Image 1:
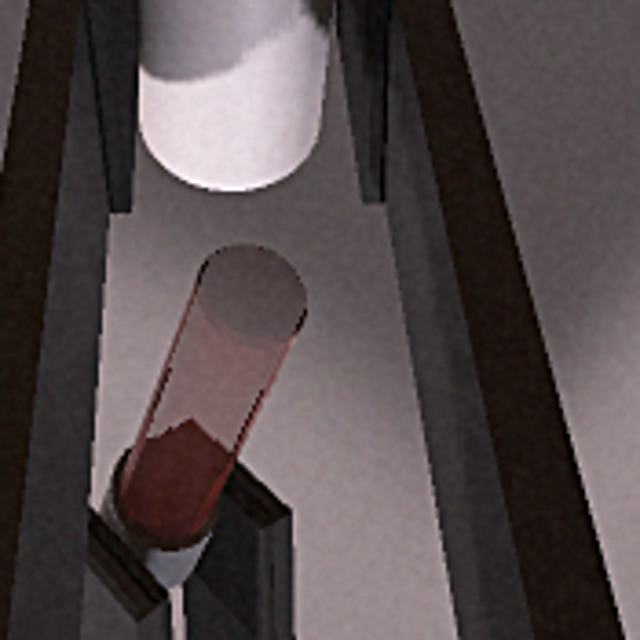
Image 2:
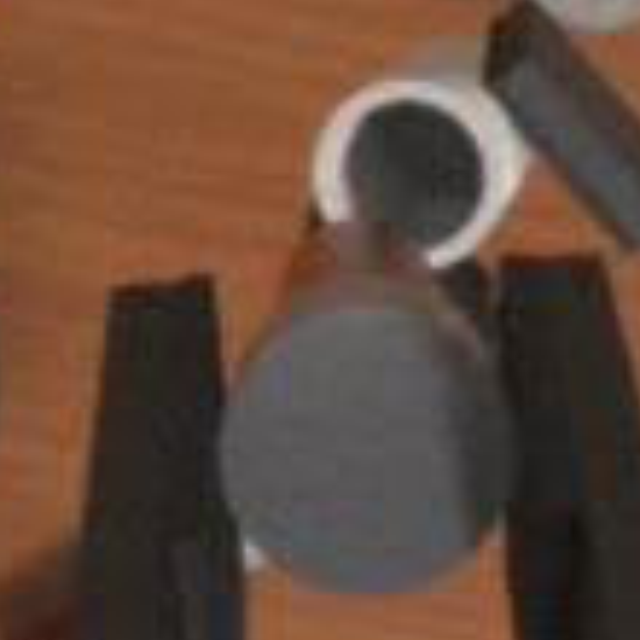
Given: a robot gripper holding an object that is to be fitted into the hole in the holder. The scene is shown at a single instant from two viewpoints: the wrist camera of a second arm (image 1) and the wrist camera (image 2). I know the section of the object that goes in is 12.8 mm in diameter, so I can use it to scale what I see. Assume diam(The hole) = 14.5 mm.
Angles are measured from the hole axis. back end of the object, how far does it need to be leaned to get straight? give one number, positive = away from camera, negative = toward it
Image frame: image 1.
+4°
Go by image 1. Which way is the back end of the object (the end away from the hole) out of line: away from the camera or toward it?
Toward it
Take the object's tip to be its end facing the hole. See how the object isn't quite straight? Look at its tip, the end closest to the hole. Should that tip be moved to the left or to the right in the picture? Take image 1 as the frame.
Left
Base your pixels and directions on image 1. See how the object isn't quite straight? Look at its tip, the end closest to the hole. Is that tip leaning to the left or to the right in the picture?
Right
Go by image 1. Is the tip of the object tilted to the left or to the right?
The tip is tilted to the right.
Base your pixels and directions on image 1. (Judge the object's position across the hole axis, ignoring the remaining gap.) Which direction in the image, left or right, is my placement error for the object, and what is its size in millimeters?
Right, 3.5 mm
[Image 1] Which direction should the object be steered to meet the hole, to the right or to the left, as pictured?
It should be steered to the left.
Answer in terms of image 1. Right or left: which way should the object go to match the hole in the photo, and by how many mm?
Left, 3.5 mm
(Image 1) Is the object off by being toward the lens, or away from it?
Toward the lens, 3.6 mm.
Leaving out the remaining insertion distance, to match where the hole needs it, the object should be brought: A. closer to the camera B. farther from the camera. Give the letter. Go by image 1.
B
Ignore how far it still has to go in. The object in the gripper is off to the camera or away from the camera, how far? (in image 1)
To the camera, 3.6 mm.
